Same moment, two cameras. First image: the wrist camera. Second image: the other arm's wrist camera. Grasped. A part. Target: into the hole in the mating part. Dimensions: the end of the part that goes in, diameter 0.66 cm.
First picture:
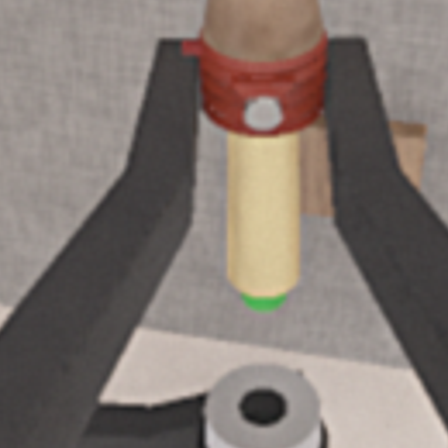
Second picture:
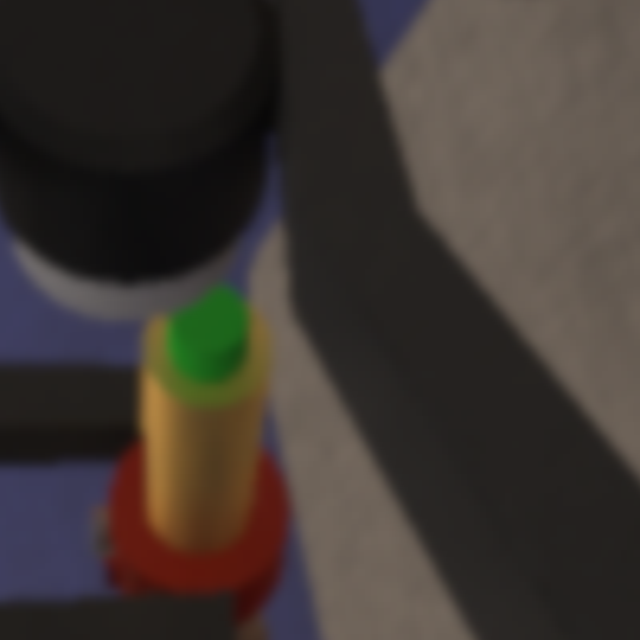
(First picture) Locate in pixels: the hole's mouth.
[263, 406]

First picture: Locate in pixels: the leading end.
[263, 296]

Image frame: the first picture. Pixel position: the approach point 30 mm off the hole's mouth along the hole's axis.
[262, 255]

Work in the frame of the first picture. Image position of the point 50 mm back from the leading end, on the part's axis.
[262, 5]

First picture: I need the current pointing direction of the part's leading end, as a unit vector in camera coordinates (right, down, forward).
[0.01, 0.86, 0.52]

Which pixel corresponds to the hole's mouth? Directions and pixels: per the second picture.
[127, 216]

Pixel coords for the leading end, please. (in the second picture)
[209, 316]

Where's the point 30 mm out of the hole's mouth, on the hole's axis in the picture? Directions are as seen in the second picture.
[127, 402]

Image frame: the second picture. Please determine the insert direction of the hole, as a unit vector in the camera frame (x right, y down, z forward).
[0.00, -0.63, -0.77]

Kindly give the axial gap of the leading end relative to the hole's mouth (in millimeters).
16.1 mm

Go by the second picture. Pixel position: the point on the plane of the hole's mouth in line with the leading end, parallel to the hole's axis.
[215, 210]

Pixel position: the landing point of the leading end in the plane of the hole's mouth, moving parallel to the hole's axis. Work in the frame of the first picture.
[264, 373]

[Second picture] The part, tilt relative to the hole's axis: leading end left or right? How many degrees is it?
0 degrees

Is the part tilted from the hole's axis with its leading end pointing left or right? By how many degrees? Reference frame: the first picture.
0 degrees
